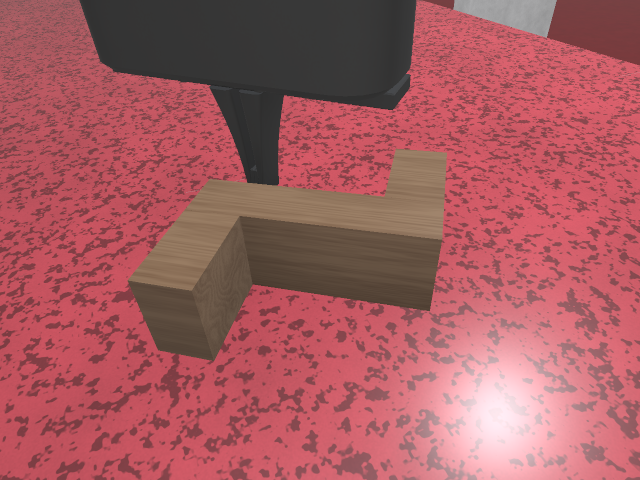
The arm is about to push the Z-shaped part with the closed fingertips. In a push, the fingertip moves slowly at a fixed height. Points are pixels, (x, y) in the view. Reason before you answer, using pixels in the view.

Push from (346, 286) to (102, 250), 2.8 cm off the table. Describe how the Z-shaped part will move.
Center of mass: (315, 242)
Looking along the push, its line passes 3.2 cm left of the center of mass.
Pushing on the left turns it clockwise.
Answer: It slides, and turns clockwise by about 25° (seen from above).
